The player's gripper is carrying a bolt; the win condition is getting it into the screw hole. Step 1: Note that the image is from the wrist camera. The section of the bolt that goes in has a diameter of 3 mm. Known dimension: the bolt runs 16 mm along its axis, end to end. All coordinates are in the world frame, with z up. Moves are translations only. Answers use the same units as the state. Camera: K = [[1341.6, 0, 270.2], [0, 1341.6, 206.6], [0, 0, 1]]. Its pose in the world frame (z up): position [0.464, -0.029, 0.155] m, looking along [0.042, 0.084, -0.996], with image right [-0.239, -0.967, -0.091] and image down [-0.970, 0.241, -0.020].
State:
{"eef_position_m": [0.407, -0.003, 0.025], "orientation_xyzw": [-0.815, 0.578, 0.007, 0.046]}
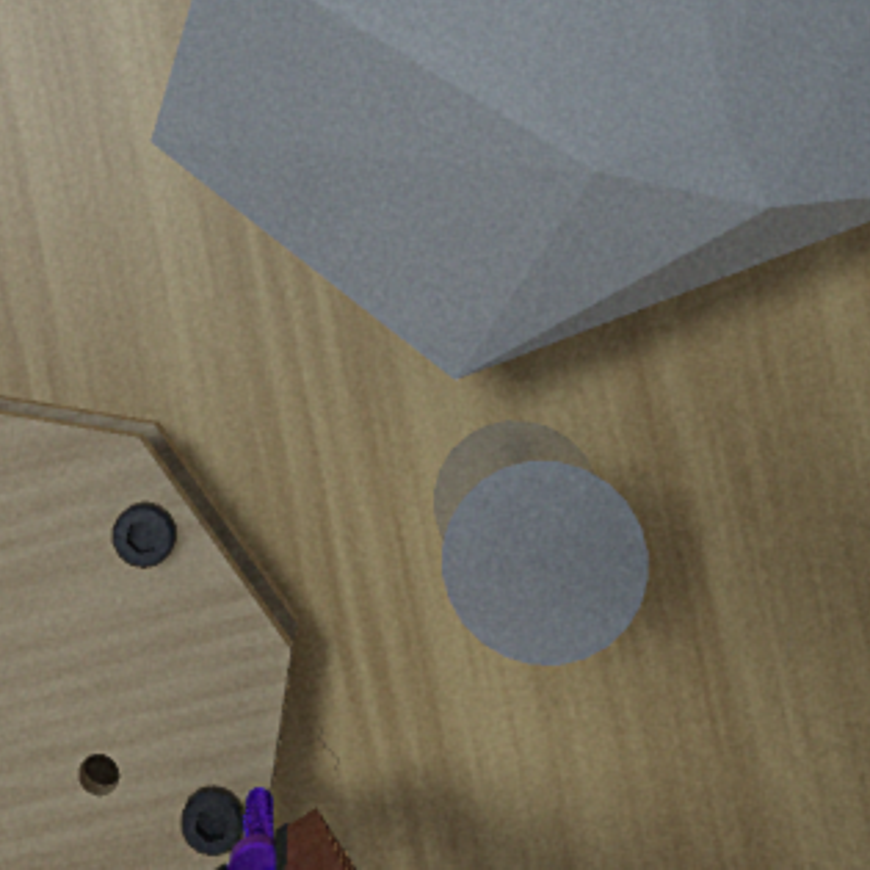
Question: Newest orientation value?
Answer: [-0.815, 0.578, 0.007, 0.046]
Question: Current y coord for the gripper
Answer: -0.003
